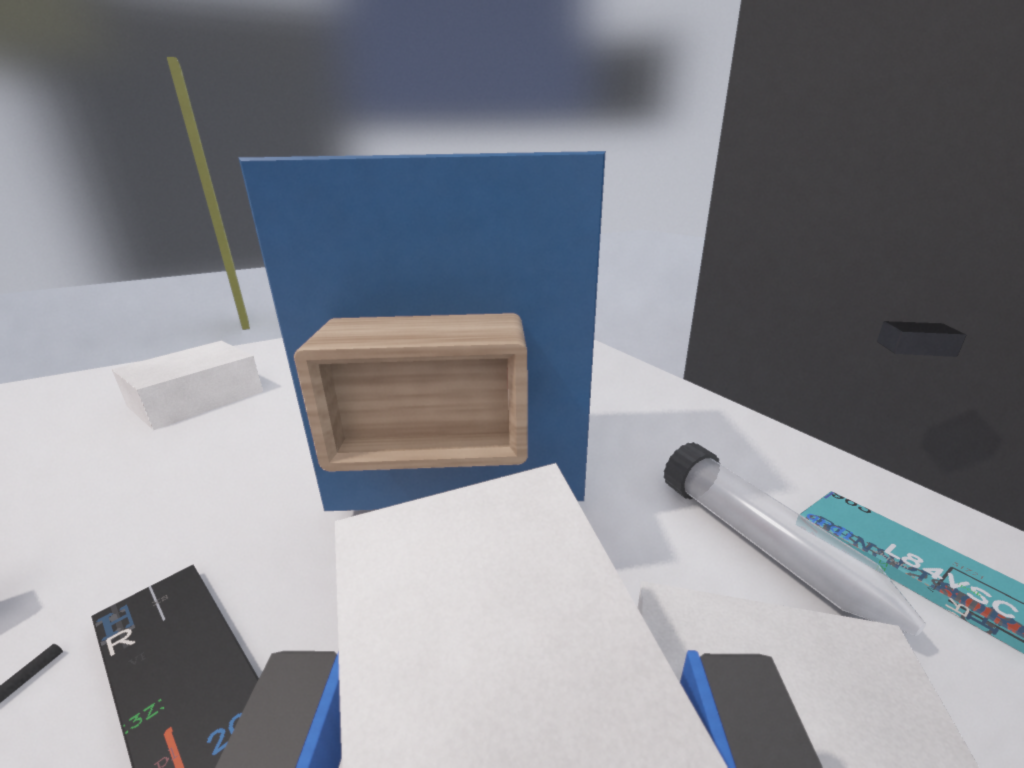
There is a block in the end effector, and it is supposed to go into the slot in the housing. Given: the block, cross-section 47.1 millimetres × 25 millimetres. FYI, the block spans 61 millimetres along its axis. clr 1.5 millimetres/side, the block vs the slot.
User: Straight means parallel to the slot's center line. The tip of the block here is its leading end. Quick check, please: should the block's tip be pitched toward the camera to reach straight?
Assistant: No

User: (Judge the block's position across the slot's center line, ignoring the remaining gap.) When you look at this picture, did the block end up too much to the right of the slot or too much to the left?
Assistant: right

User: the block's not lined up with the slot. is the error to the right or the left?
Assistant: to the right

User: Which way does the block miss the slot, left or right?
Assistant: right

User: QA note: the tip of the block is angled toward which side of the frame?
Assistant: Left

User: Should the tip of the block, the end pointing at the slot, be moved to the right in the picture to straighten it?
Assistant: Yes

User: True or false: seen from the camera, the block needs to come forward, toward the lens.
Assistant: True

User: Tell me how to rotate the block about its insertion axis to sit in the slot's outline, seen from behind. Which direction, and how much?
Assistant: Clockwise, 2 degrees
